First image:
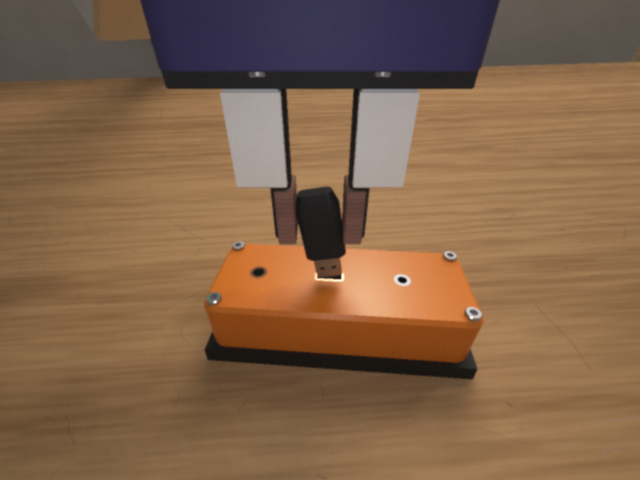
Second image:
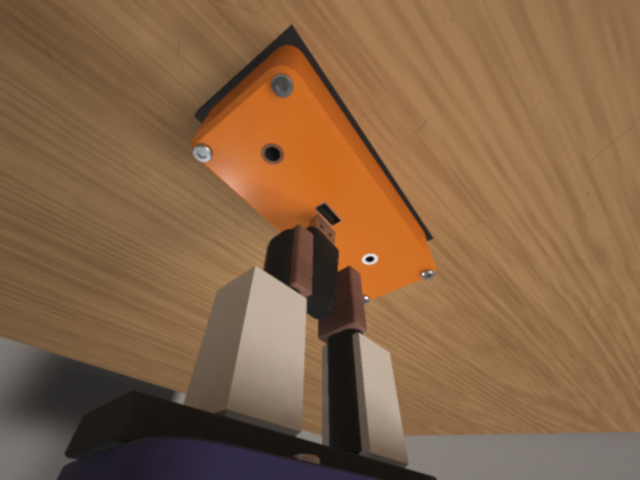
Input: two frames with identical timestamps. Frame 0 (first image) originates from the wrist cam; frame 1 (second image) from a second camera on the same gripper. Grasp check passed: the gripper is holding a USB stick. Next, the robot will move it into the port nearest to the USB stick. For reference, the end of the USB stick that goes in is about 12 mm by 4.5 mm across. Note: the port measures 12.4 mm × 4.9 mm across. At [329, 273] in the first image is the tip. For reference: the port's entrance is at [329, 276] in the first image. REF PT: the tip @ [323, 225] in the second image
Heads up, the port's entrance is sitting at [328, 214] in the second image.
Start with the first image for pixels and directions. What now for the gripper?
Swing the USB stick's tail end 9° to the right, pivoting on its tip. Twist it 4° clockwise, as seen from its tail end. Move the USB stick 3.1 mm further from the camera. Then guide it straight in.
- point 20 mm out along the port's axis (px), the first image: [330, 244]
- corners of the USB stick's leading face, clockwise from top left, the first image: [317, 271], [341, 268], [342, 275], [317, 278]
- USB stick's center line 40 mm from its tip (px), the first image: [316, 200]
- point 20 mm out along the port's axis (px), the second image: [329, 248]
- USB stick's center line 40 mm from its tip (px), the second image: [311, 296]
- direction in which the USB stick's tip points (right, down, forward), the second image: [0.10, -0.61, 0.79]
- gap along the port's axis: 4.8 mm
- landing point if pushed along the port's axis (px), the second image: [323, 218]
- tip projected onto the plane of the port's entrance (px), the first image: [329, 280]
